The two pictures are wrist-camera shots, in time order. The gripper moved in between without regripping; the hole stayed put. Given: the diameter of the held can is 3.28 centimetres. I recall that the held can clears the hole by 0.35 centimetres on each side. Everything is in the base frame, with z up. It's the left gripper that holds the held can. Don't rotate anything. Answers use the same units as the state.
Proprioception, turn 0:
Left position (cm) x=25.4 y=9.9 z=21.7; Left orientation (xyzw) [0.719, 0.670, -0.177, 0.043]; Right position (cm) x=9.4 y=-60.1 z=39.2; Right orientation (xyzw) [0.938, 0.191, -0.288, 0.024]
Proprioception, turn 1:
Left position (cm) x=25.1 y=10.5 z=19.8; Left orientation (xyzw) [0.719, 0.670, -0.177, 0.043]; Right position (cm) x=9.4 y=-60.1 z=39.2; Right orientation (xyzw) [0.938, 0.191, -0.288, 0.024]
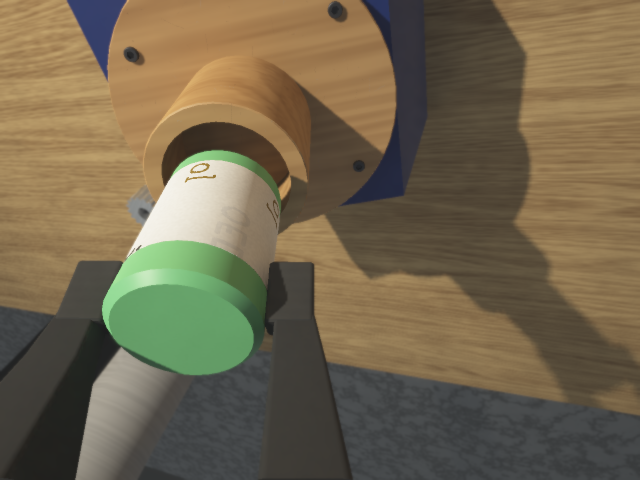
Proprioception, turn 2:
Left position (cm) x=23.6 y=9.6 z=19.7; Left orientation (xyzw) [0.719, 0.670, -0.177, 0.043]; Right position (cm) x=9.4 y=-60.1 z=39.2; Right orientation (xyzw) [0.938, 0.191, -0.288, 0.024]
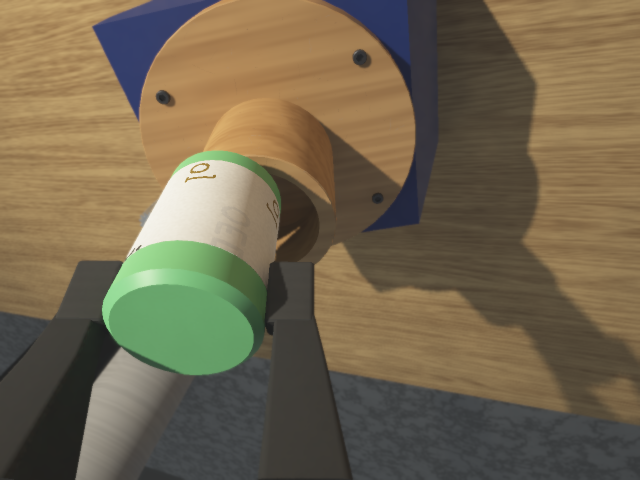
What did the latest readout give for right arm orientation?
[0.938, 0.191, -0.288, 0.024]
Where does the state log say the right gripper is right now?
x=9.4 y=-60.1 z=39.2
